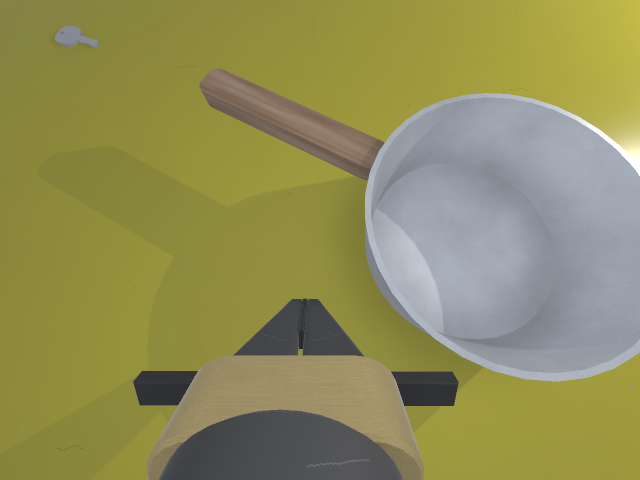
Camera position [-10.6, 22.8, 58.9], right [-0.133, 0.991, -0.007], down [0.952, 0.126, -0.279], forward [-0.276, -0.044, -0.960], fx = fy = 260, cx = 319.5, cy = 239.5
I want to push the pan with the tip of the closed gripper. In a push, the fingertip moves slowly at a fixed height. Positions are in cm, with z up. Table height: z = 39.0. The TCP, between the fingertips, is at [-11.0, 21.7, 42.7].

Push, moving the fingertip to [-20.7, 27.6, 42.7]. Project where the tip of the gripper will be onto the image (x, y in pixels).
[409, 175]

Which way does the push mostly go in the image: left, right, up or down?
up

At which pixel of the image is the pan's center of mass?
[464, 230]

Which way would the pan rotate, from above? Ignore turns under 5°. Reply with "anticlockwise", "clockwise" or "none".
clockwise

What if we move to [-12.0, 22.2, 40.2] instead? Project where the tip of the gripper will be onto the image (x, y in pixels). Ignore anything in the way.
[316, 294]

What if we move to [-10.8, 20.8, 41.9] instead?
[290, 308]

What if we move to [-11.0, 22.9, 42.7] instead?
[324, 309]

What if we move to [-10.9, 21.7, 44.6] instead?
[302, 307]

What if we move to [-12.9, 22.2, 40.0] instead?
[317, 282]
